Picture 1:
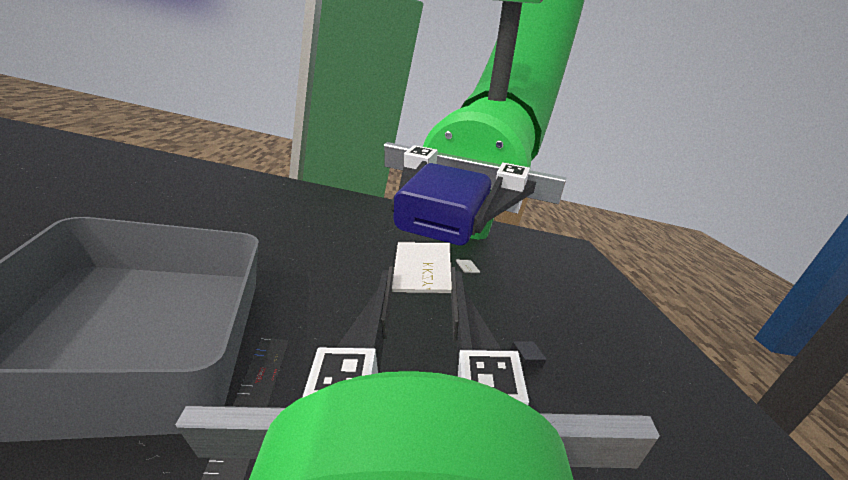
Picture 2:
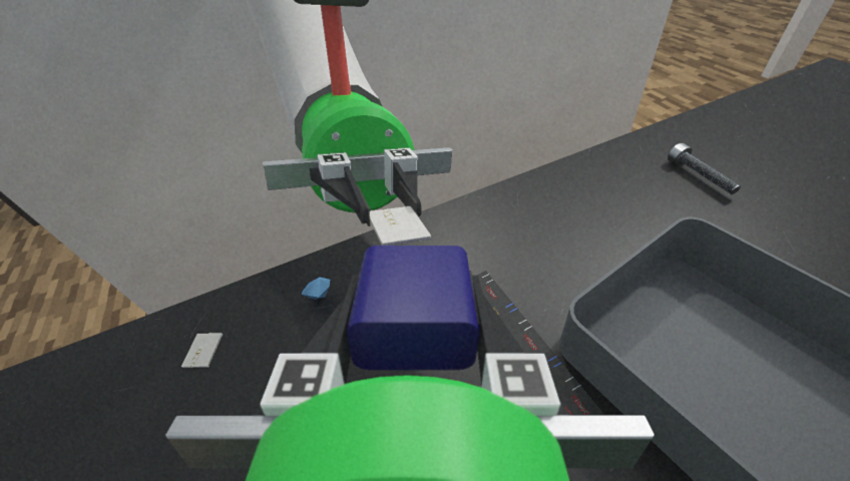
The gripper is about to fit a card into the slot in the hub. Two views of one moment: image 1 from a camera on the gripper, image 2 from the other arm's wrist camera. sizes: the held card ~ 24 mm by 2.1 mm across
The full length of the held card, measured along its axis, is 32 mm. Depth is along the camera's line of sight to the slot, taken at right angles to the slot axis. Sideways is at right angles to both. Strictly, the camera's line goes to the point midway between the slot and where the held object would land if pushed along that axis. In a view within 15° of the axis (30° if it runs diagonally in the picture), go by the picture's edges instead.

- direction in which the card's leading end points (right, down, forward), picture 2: [0.34, 0.52, -0.78]
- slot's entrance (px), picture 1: (436, 225)
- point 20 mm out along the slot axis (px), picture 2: (409, 245)
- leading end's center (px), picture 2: (407, 241)
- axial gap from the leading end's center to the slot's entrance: 21.0 mm
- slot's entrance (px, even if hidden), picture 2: (408, 272)
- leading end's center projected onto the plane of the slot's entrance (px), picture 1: (438, 223)
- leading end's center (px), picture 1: (423, 244)
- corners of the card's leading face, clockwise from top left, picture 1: (398, 242), (449, 242), (449, 246), (398, 245)
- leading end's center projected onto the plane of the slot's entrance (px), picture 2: (405, 269)
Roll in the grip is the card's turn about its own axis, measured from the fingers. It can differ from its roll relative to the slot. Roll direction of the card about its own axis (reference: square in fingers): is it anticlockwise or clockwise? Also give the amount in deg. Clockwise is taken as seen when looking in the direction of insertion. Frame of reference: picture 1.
0°
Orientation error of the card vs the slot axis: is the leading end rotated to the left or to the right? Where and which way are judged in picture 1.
left
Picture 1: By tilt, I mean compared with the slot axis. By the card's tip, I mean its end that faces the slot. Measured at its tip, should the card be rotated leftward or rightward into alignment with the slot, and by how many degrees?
Rightward, 19°
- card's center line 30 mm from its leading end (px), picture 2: (390, 212)
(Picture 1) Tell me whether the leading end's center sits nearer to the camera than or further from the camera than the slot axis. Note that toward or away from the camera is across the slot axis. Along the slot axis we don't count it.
nearer
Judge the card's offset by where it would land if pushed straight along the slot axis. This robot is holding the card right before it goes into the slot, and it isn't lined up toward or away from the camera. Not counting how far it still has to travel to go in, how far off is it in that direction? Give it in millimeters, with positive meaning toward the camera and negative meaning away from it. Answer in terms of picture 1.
+2.0 mm
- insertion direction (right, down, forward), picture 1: [0.36, -0.50, 0.78]
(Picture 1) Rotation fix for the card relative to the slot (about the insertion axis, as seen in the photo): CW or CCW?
CW
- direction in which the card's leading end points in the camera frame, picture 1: [0.02, -0.57, 0.82]
